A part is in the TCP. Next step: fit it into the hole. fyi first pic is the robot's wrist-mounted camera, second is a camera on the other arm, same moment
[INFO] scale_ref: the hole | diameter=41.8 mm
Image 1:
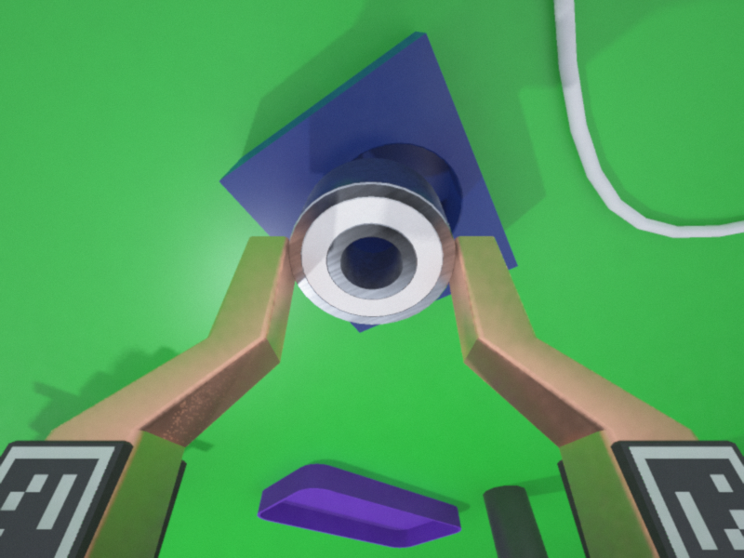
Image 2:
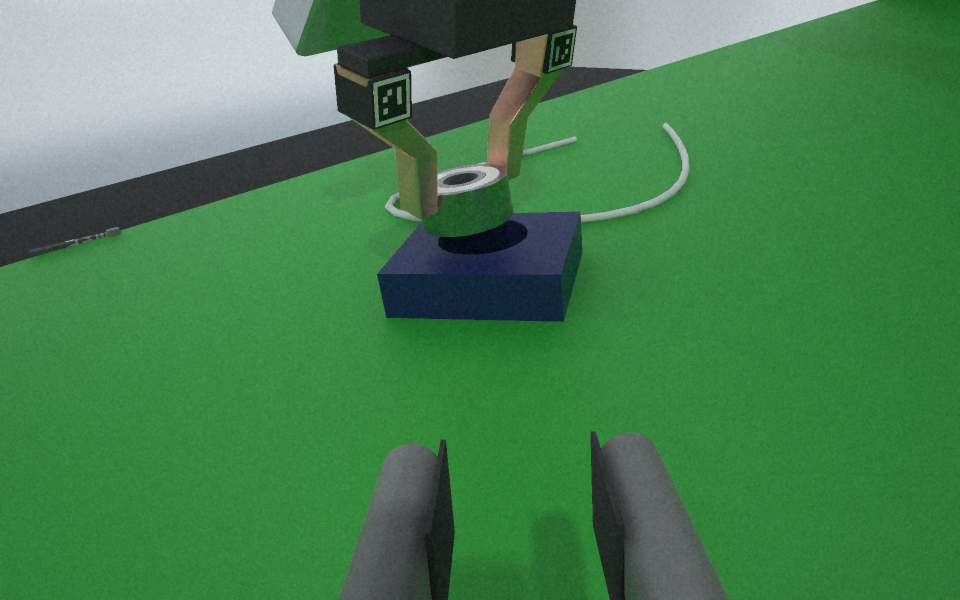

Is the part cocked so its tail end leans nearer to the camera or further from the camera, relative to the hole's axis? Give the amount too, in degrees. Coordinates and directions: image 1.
3 deg nearer
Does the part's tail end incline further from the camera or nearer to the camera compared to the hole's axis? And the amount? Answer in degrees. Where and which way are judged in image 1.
3 deg nearer
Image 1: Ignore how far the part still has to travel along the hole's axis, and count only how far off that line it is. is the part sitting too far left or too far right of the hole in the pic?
too far left
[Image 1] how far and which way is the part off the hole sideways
7.4 mm left
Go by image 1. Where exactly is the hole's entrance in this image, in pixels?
(395, 212)
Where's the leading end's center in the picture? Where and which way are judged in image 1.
(373, 230)
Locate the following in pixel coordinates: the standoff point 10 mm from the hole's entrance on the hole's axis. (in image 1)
(398, 227)
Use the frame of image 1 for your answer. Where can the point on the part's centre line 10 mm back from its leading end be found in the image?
(372, 247)
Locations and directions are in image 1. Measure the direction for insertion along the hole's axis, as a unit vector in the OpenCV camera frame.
[-0.01, -0.62, 0.78]
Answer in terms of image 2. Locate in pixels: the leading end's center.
(468, 218)
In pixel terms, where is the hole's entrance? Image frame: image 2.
(482, 235)
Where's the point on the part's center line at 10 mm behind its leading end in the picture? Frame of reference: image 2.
(464, 197)
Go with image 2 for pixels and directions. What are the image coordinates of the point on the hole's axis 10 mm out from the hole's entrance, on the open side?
(480, 215)
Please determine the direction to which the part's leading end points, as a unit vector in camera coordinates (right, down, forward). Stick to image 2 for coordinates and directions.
[0.18, 0.88, 0.45]
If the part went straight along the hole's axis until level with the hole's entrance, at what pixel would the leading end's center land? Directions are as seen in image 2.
(471, 241)
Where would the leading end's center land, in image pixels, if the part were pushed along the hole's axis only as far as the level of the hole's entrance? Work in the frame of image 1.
(372, 212)
